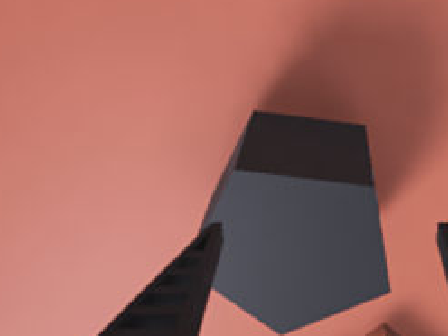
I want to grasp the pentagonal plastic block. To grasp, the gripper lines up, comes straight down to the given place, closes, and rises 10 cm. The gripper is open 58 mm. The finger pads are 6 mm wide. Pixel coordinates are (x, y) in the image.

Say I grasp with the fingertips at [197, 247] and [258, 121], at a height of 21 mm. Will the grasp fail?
No
